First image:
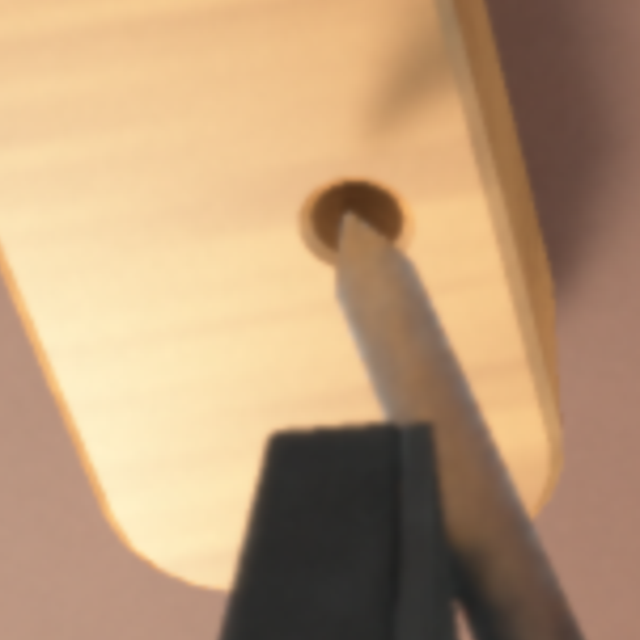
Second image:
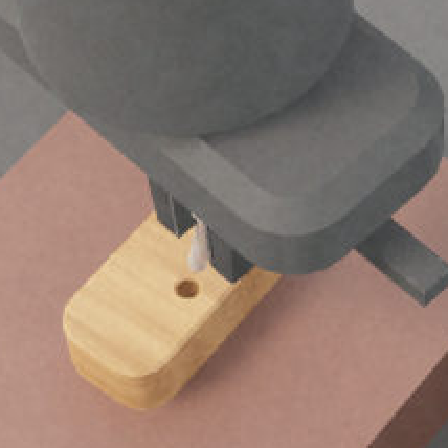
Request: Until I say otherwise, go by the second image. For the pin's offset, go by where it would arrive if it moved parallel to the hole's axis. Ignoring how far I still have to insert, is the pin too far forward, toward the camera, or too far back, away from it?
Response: It's too far back.

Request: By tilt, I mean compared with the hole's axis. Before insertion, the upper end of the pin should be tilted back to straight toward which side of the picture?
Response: Left

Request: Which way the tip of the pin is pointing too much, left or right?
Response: It points too much to the left.

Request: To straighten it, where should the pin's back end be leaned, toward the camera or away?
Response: It should be leaned away from the camera.

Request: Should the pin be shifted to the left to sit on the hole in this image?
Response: Yes

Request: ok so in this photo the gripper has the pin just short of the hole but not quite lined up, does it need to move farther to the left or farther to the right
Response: farther to the left
